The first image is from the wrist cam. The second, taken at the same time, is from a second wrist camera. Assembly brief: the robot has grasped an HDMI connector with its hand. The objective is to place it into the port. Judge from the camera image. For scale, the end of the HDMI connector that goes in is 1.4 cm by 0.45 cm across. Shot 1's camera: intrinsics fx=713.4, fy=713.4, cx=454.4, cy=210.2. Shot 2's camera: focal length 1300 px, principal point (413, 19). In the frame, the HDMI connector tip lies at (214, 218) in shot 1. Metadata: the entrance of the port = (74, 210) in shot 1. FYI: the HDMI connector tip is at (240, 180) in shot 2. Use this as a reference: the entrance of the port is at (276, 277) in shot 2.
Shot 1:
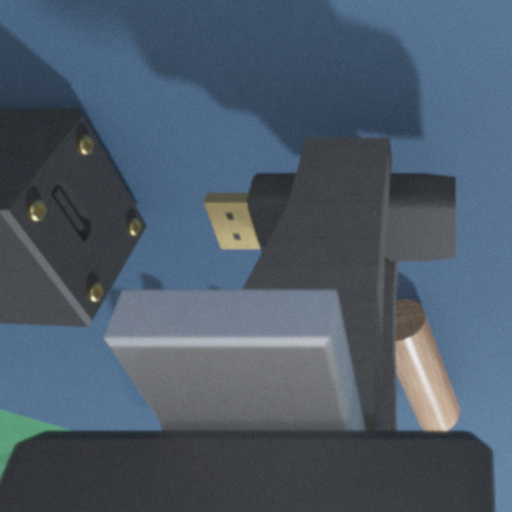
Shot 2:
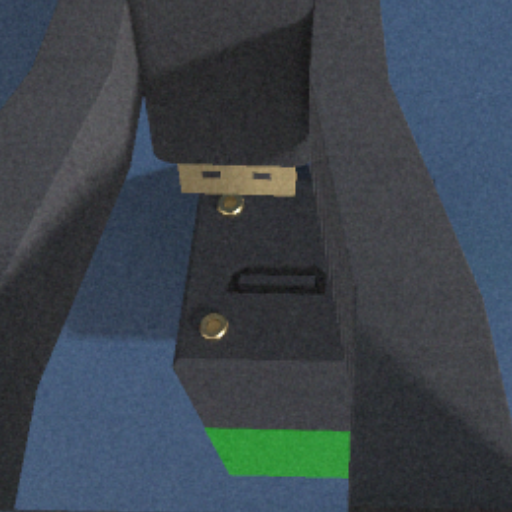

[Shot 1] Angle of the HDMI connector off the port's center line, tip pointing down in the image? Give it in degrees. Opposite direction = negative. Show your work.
Tip at (214, 218)
30 mm back along its center line: (364, 218)
If it were straight, that would be at (359, 220)
The difference has a component of 2.4 px up in the image
At about 5.07 px/mm, that's 2.4 / 5.07 = 0.5 mm
Its back end leans asin(0.5 / 30) = 1° that way, so its tip points down in the image
So: 1

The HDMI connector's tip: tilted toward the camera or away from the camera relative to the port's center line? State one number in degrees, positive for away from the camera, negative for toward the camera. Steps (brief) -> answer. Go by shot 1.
Tip at (214, 218)
30 mm back along its center line: (364, 218)
If it were straight, that would be at (359, 220)
The difference has a component of 6.4 px away from the camera
At about 1.42 px/mm, that's 6.4 / 1.42 = 4.5 mm
Its back end leans asin(4.5 / 30) = 9° that way, so its tip points toward the camera
So: -9

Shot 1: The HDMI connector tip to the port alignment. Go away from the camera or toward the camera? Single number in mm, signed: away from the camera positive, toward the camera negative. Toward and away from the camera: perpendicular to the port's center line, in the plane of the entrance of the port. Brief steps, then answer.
Shot 1: tip at (214, 218), port at (74, 210)
Shot 2: tip at (240, 180), port at (276, 277)
Let g be the gap along the axis, d the offset away from shot 1's camera, and s the offset downward in shot 1
s ≈ 1.2 mm
In shot 1 it looks 24.9 mm out along the axis: 0.8 g + 0.6 d = 24.9
In shot 2 it looks -0.6 mm across the axis (right is positive): 0.93 d + 0.37 s = -0.6
Solving: g = 32.0 mm, d = -1.1 mm
So: 1.1
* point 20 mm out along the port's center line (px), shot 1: (162, 211)
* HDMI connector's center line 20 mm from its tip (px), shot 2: (231, 78)
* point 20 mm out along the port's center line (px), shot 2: (256, 213)
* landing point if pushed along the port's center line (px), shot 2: (275, 287)
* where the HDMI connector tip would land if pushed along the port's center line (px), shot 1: (70, 215)

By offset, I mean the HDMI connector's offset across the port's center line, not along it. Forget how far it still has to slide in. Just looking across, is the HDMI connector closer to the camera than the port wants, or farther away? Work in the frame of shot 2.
closer

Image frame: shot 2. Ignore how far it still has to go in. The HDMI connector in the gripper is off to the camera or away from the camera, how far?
To the camera, 1.5 mm.
